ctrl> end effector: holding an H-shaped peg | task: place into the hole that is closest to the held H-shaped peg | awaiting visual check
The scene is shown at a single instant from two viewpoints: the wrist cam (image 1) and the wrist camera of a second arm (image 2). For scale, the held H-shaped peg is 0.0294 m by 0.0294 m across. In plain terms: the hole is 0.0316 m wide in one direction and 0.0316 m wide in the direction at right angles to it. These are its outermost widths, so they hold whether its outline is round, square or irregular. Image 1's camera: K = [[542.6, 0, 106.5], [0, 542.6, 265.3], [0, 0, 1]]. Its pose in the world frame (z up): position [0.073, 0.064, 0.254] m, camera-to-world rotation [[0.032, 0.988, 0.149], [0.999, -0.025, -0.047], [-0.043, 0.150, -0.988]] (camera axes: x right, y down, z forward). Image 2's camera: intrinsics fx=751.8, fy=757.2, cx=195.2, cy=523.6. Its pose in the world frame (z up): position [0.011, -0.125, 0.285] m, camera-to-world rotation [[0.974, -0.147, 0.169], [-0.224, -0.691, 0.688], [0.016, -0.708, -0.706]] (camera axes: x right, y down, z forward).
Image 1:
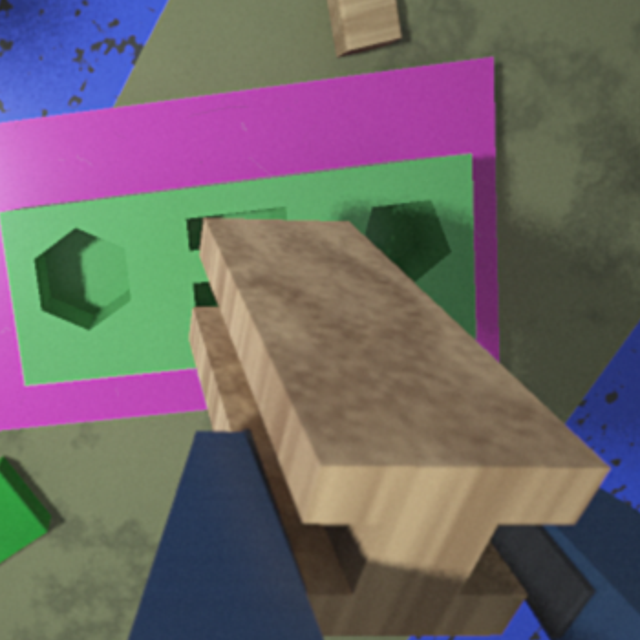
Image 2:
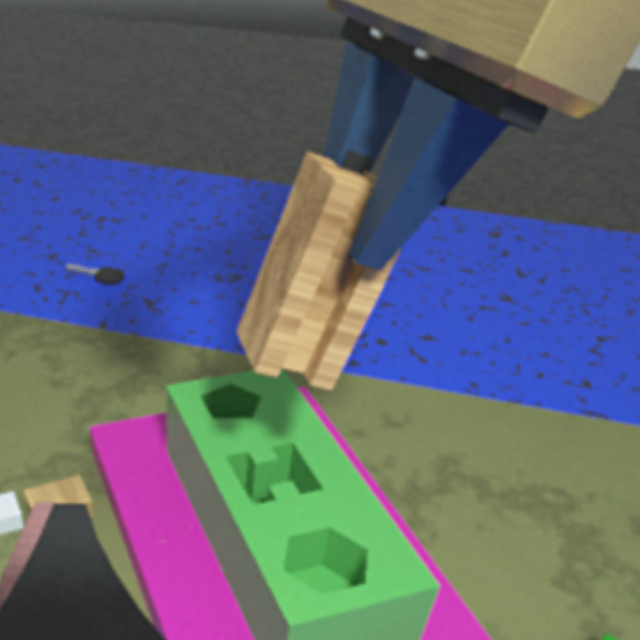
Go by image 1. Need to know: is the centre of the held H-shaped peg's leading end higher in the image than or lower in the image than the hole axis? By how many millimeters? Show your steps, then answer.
Leading end at (264, 283), hole at (240, 261)
Gap along the axis ≈ 58.5 mm
Pushed straight in, it lands at (219, 250)
Its miss has a component of 11.4 px up in the image
Scale that way ≈ 3.09 px/mm
Offset = 11.4 / 3.09 = 3.7 mm
Answer: 3.7 mm higher

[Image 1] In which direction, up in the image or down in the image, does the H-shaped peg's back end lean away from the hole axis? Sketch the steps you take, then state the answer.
Leading end at (264, 283)
50 mm back along its center line: (370, 469)
If it were straight, that would be at (363, 357)
The difference has a component of 121.3 px down in the image
At about 7.44 px/mm, that's 121.3 / 7.44 = 16.3 mm
Its back end leans asin(16.3 / 50) = 19° that way, so its leading end points up in the image
Answer: Down

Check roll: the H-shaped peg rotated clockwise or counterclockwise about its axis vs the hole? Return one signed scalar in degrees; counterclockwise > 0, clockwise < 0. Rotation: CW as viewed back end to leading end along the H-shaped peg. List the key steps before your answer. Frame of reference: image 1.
Across its leading end, its midline runs from (196, 282) to (332, 284)
Matched to the hole, that would run from (195, 291) to (333, 274)
So it's rolled about 9° clockwise
Answer: -9

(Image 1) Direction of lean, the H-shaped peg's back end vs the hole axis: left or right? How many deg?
4 deg right
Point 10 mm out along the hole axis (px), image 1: (246, 266)
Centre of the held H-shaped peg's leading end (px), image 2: (283, 360)
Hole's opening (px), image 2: (273, 472)
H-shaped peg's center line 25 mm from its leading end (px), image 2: (312, 294)
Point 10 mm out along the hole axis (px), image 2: (275, 453)
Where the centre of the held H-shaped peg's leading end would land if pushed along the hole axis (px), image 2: (269, 483)
